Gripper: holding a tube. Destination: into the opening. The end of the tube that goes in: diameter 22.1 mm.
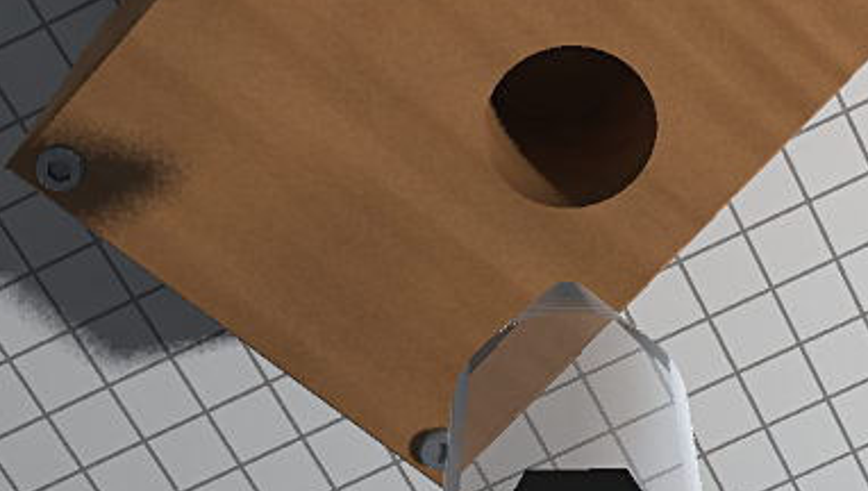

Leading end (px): (566, 304)
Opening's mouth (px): (570, 128)
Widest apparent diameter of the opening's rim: 175 px
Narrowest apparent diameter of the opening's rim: 162 px
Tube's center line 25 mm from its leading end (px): (570, 450)
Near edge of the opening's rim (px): (559, 46)
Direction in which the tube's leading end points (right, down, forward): [-0.01, -0.33, 0.94]
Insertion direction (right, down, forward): [-0.06, -0.29, 0.96]
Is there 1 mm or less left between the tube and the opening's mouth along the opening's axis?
No
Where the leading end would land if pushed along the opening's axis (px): (545, 132)
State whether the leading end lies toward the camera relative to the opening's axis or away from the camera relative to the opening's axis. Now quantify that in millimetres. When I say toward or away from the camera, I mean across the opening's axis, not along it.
Away, 0.1 mm
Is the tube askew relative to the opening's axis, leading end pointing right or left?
Right
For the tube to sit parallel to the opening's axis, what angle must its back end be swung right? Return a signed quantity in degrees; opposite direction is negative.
3
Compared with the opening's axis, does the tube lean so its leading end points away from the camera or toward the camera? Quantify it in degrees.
Toward, 2 degrees
